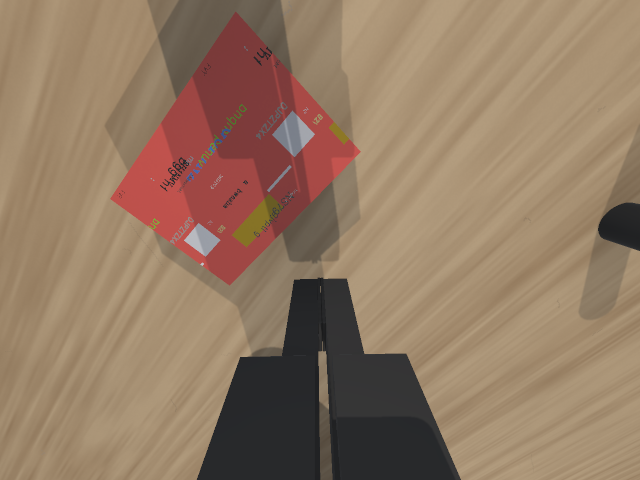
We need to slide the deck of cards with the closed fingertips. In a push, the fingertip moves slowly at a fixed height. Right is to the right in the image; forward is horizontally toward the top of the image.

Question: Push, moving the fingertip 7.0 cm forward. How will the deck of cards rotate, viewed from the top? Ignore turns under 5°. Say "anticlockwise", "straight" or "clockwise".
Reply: anticlockwise

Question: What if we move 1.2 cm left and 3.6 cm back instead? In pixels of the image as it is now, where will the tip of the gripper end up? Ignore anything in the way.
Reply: (299, 344)

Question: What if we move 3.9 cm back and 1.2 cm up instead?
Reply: (320, 367)
